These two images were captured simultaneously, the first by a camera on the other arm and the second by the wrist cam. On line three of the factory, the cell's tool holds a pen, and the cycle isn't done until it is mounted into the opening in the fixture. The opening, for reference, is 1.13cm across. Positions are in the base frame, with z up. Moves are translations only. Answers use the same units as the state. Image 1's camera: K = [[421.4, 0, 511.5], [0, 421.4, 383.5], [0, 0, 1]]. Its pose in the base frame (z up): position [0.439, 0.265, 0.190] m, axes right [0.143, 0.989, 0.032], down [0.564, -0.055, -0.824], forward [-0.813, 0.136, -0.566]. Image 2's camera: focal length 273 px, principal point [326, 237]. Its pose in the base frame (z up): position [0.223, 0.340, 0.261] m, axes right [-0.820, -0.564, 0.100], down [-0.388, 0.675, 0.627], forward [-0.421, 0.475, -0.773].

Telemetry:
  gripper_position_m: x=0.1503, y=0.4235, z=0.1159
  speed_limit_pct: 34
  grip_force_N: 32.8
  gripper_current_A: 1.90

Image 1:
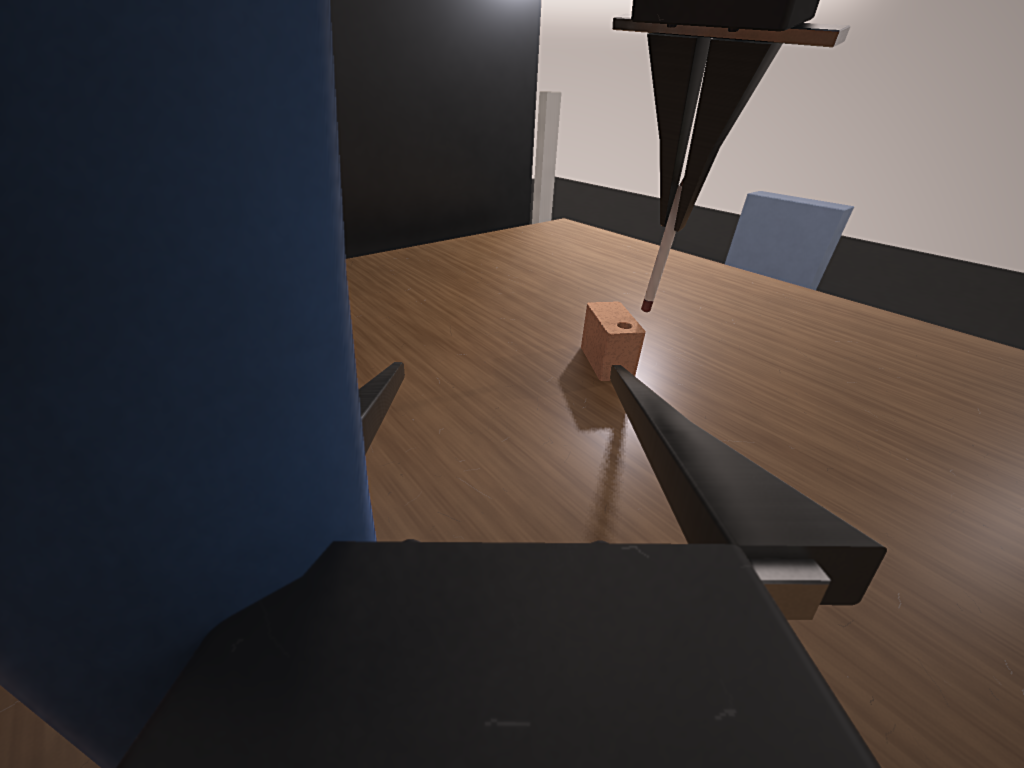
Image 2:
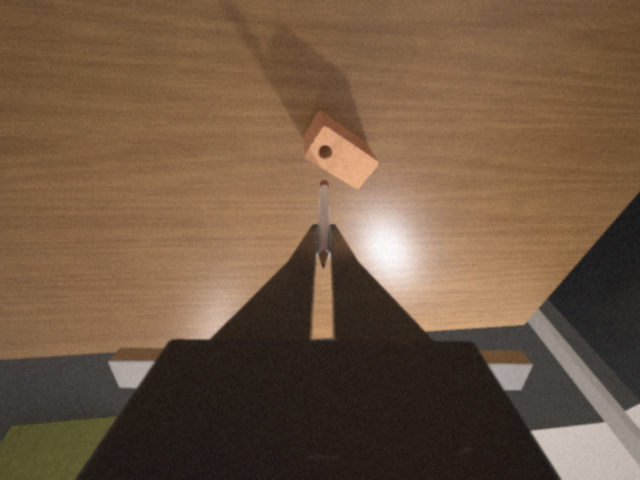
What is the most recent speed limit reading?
34%
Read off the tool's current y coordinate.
0.4235
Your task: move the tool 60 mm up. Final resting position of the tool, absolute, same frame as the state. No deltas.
x=0.1503, y=0.4235, z=0.1759
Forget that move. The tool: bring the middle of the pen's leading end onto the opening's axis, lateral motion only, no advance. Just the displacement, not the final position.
x=0.0133, y=-0.0217, z=0.0000
